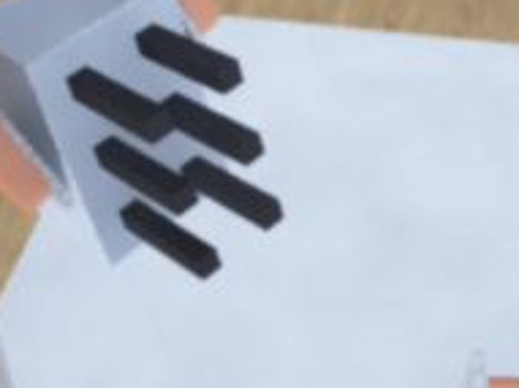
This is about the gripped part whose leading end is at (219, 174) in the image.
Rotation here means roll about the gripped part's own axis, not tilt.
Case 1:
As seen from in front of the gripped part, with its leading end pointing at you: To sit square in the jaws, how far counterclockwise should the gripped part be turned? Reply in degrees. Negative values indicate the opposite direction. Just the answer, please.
14
